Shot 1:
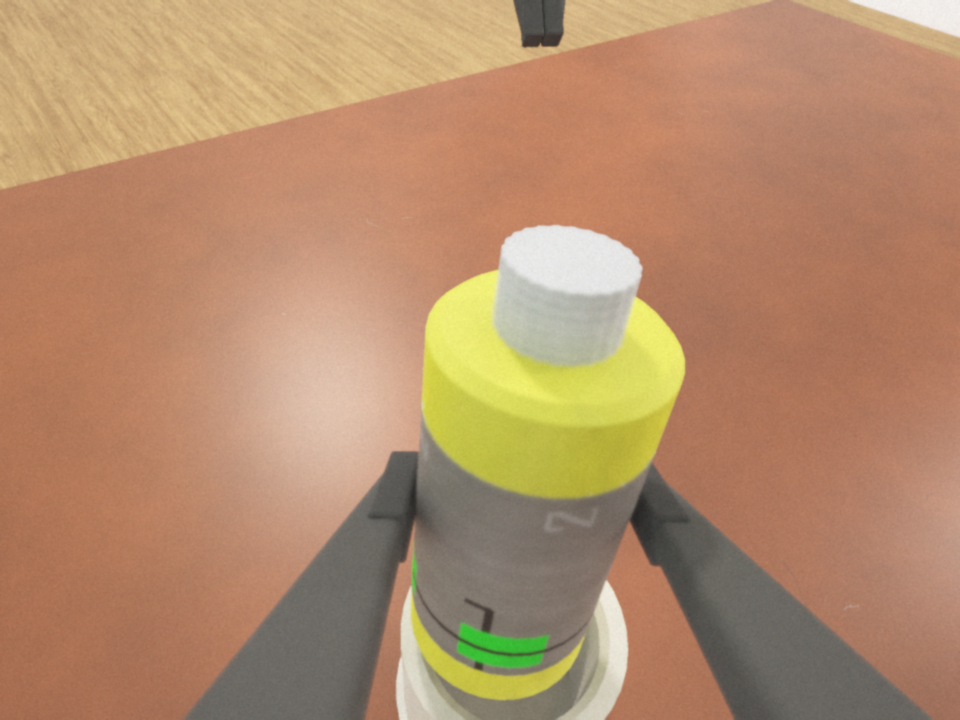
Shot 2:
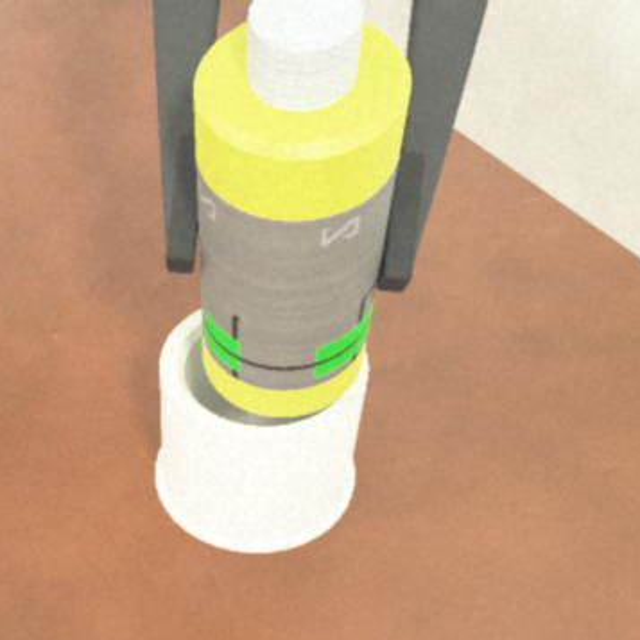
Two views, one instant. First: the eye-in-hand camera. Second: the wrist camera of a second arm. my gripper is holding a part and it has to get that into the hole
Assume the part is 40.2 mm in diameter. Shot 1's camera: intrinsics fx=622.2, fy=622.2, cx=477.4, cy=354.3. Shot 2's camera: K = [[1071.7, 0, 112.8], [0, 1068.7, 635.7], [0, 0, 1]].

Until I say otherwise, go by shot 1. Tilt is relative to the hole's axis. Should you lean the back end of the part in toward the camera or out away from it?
toward

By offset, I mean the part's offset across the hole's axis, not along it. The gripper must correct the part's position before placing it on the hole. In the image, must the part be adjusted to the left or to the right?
To the right

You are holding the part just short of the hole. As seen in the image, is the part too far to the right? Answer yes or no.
No
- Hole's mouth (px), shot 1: [514, 627]
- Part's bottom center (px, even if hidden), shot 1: [496, 613]
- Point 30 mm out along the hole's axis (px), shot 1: [531, 571]
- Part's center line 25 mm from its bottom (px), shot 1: [510, 548]
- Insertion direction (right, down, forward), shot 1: [-0.07, 0.69, 0.72]
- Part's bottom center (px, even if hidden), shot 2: [282, 356]
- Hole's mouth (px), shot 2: [263, 363]
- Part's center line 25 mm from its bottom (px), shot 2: [287, 287]
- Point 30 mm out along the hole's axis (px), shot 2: [271, 267]
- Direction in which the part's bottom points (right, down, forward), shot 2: [0.10, 0.41, 0.91]
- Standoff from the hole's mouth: 4.0 mm
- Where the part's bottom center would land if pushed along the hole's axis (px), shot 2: [281, 368]
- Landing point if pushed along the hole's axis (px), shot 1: [494, 620]

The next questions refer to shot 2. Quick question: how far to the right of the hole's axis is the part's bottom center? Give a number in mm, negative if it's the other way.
4.7

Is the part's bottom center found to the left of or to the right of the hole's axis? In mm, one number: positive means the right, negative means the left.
4.7
